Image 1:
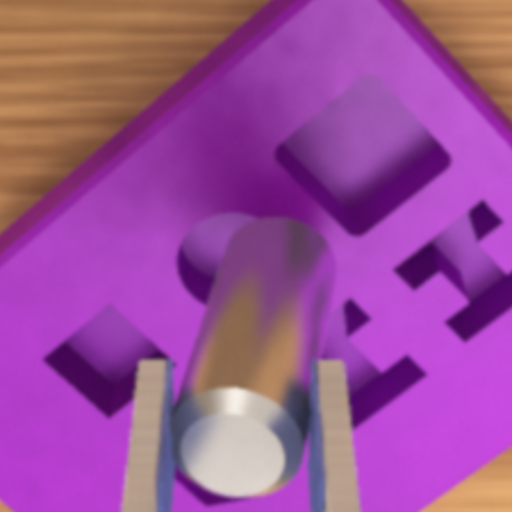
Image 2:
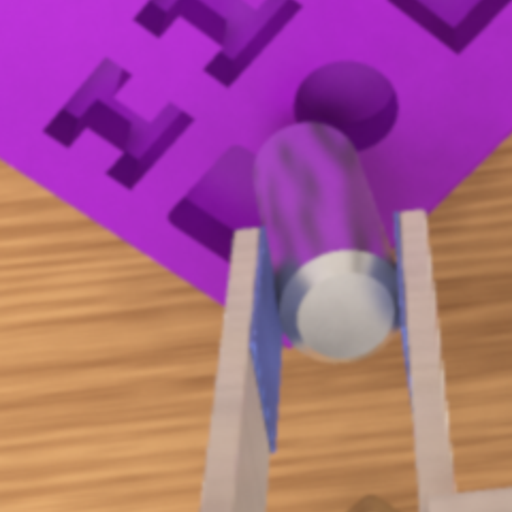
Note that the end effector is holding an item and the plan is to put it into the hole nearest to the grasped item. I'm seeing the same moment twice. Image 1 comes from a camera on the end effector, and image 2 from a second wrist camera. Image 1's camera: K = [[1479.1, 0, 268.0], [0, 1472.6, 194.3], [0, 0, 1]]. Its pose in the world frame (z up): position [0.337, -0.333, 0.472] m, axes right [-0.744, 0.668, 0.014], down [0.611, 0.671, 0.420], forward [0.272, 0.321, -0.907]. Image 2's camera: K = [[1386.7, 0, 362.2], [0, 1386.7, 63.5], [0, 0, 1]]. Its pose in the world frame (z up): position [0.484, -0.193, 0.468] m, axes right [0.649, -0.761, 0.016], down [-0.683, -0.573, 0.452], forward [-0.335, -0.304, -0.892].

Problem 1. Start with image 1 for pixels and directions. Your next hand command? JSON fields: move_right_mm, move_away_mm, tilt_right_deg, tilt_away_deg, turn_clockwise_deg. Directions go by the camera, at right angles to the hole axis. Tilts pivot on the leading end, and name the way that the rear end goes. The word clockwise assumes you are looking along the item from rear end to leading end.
{"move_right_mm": -7.0, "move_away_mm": 4.7, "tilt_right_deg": 9, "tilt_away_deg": -4, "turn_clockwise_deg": 0}
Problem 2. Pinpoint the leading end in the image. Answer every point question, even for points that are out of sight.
(281, 259)
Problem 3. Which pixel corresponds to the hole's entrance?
(232, 263)
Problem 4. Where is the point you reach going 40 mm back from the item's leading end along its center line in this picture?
(236, 438)
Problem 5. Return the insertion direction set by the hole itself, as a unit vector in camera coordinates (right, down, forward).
[-0.01, -0.42, 0.91]
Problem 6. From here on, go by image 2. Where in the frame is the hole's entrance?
(346, 107)
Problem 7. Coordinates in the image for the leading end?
(304, 166)
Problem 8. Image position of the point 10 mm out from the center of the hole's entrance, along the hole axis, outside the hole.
(346, 140)
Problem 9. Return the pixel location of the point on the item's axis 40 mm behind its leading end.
(342, 303)
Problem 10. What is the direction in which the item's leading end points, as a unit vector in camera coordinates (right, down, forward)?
[-0.16, -0.36, 0.92]
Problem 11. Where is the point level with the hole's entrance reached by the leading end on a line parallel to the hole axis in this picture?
(306, 139)
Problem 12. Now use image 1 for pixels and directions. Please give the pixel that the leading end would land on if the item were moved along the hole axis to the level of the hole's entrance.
(280, 233)
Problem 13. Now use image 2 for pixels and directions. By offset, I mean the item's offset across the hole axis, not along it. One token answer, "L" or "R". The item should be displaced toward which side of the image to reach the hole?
R
